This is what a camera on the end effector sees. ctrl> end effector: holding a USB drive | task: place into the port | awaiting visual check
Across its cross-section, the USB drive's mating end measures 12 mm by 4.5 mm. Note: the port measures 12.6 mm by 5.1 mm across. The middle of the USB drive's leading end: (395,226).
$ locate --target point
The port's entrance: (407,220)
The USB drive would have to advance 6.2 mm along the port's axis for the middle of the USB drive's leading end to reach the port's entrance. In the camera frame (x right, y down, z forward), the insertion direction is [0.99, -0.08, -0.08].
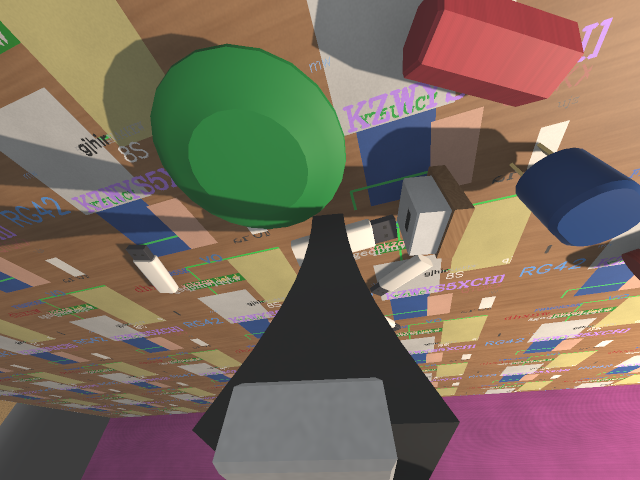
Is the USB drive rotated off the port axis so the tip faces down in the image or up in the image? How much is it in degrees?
up, 11 degrees
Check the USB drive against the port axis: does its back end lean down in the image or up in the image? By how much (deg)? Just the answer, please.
down, 11 degrees
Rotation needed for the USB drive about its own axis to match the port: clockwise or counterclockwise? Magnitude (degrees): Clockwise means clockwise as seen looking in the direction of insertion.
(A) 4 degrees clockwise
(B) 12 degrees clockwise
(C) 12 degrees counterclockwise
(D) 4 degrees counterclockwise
B
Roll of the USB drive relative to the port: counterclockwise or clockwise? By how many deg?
counterclockwise, 12 degrees
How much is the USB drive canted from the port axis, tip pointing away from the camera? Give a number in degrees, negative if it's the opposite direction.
-1
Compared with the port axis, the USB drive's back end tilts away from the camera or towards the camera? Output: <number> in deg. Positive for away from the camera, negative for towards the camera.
1
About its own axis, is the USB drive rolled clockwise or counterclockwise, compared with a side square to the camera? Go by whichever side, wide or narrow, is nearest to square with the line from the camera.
clockwise
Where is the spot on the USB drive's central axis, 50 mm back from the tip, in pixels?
(300,252)
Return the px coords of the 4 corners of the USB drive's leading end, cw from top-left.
(392,213), (395,218), (398,238), (395,233)
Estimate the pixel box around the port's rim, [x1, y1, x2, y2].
[404, 207, 411, 233]
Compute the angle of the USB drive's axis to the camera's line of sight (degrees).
78 degrees
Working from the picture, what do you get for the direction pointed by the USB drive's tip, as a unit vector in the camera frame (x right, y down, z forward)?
[0.96, -0.27, -0.10]
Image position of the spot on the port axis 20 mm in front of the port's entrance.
(367,224)
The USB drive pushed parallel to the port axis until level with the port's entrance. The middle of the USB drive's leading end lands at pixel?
(407,225)
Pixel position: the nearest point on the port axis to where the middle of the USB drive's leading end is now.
(395,221)
